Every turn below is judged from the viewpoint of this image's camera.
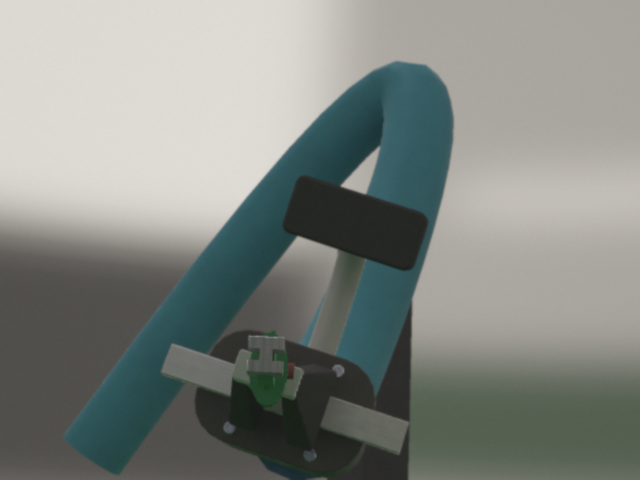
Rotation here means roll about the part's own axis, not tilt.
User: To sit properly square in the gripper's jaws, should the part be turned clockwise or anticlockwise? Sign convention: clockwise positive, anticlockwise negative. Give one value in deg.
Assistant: 16
